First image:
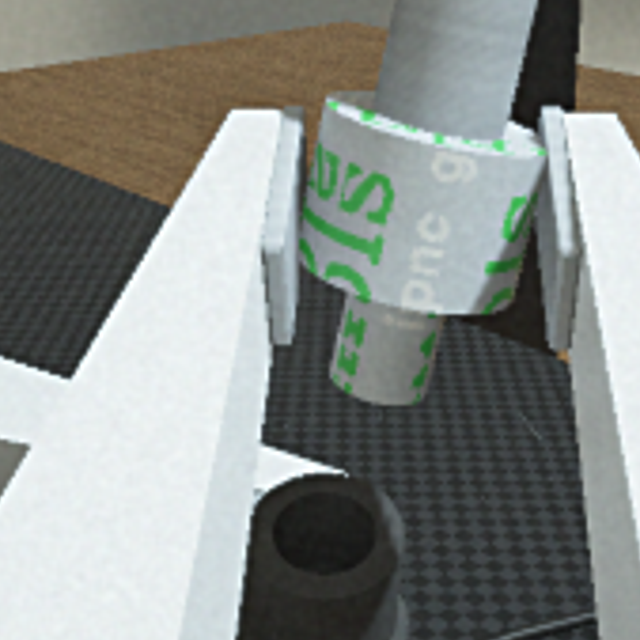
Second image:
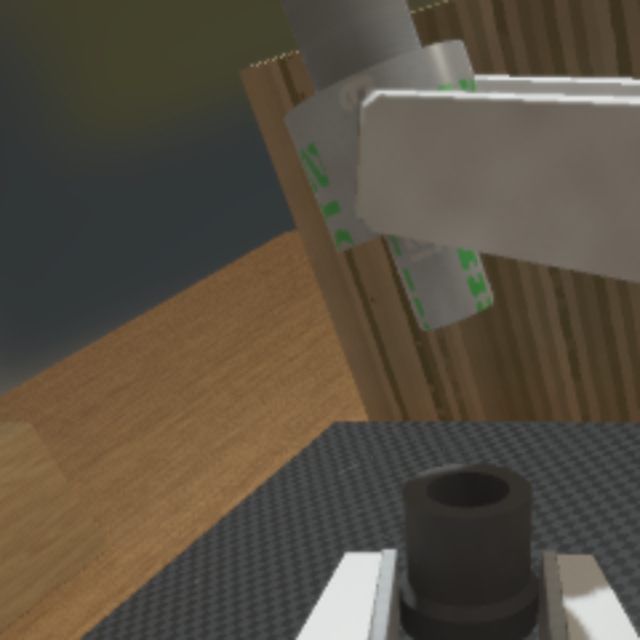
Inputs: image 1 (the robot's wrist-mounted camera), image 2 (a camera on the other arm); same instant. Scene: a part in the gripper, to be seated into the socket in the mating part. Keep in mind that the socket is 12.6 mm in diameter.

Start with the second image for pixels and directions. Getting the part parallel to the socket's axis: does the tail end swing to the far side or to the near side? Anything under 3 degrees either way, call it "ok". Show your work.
If it were straight, the part would be seen about 77° from end-on
It's seen about 83° from end-on
Its tail end leans 83 - 77 = 6° to the far side, so its tip points to the near side
Answer: near side

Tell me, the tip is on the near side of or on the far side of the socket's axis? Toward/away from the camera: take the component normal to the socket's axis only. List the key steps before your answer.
The second image: tip at (457, 315), socket at (467, 489)
The first image: tip at (377, 383), socket at (324, 531)
Let g be the gap along the axis, d the offset away from the second image's camera, and s the offset to the right in the second image
s ≈ -1.1 mm
In the second image it looks 24.1 mm out along the axis: 0.91 g + 0.42 d = 24.1
In the first image it looks 5.3 mm across the axis (right is positive): 0.97 d - 0.23 s = 5.3
Solving: g = 24.1 mm, d = 5.2 mm
Answer: far side

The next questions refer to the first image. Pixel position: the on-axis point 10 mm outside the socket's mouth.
(326, 472)

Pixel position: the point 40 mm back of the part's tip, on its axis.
(458, 32)

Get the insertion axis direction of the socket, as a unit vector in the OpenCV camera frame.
[-0.05, 0.86, 0.50]

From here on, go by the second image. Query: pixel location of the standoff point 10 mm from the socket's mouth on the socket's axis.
(467, 425)

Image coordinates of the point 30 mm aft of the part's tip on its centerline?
(374, 86)

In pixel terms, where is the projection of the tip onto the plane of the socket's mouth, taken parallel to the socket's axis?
(460, 475)

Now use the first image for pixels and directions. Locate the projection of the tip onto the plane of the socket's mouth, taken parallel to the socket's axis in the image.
(368, 533)

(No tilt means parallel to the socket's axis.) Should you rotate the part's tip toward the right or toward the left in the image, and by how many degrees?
Toward the right, 9°
